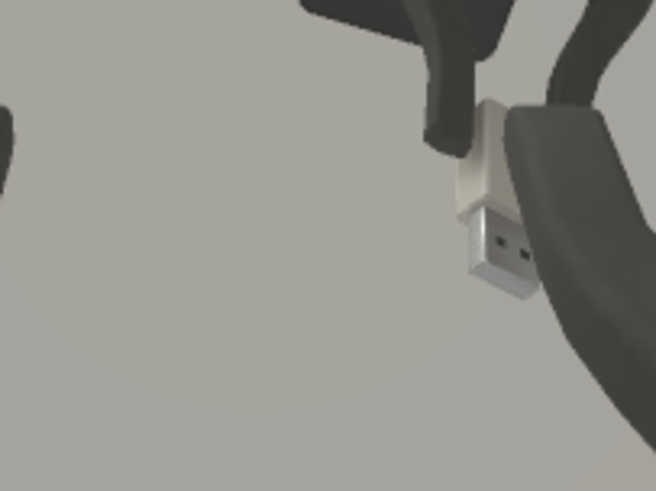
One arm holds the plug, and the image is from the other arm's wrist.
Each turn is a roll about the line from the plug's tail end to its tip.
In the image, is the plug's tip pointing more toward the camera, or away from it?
toward
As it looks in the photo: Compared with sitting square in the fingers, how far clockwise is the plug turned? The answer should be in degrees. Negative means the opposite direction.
17
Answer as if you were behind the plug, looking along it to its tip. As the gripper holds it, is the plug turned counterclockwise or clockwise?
counterclockwise
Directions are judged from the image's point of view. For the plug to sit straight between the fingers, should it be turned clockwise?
no
